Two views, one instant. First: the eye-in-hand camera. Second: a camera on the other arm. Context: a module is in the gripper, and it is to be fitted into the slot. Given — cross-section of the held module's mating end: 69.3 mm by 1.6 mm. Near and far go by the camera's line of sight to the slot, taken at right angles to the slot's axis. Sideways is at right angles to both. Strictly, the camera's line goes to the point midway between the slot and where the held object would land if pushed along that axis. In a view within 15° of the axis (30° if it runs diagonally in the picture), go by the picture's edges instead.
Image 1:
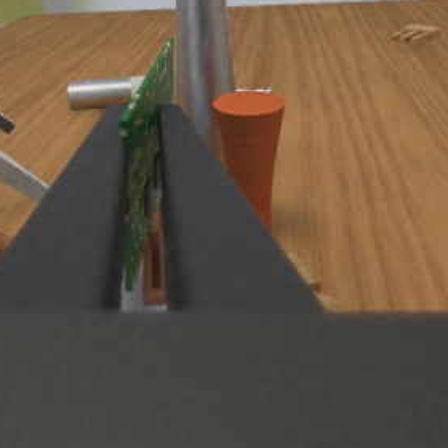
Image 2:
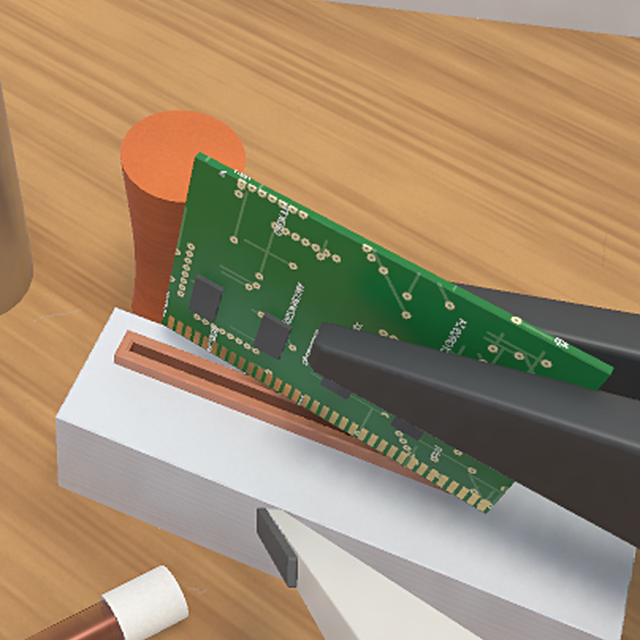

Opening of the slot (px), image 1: (153, 210)
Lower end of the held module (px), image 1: (153, 212)
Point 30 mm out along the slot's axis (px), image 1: (145, 116)
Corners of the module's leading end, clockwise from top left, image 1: (168, 160), (172, 160), (133, 289), (126, 288)
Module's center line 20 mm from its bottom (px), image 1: (153, 150)
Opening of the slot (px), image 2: (300, 409)
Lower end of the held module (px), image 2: (316, 411)
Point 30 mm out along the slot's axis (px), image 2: (337, 318)
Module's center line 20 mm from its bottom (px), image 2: (347, 348)
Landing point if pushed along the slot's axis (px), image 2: (315, 414)
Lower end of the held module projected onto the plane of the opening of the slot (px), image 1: (154, 215)

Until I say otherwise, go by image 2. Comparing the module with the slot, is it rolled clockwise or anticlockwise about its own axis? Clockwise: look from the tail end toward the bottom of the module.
Clockwise

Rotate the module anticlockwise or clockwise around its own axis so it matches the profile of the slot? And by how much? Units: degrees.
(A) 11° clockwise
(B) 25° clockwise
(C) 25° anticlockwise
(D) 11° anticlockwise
D

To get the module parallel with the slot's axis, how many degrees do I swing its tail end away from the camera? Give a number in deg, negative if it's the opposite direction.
-4

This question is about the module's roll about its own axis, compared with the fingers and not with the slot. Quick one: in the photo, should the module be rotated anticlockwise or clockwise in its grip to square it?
It should be rotated anticlockwise in its grip.
